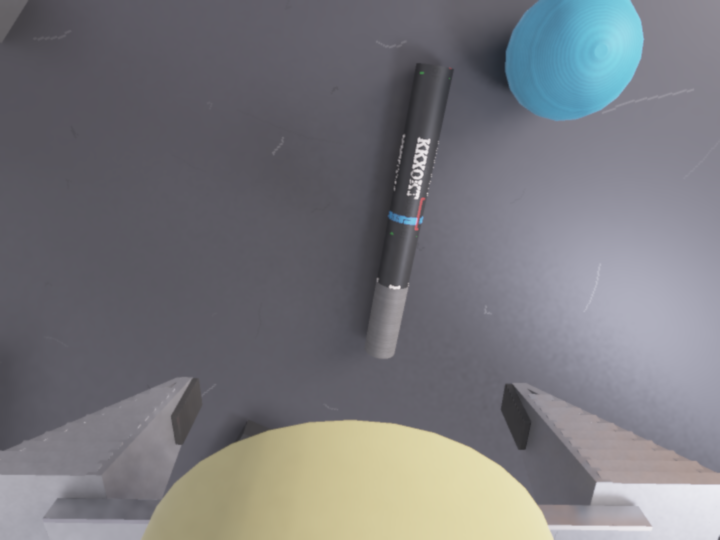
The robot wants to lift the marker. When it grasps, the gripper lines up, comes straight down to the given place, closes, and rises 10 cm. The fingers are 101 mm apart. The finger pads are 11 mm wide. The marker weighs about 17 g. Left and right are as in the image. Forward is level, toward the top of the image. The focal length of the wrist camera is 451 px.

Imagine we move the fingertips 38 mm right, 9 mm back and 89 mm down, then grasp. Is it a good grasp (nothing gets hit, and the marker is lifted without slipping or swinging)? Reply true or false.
true
